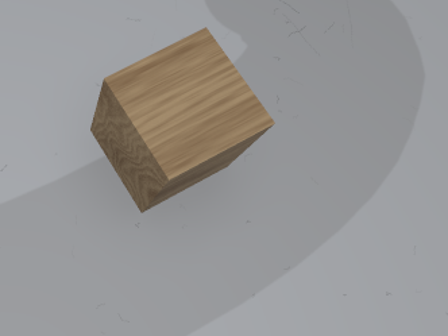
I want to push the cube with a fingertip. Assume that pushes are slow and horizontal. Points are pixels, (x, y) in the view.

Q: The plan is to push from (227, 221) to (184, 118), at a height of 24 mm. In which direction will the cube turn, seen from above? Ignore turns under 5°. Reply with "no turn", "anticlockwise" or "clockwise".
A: anticlockwise
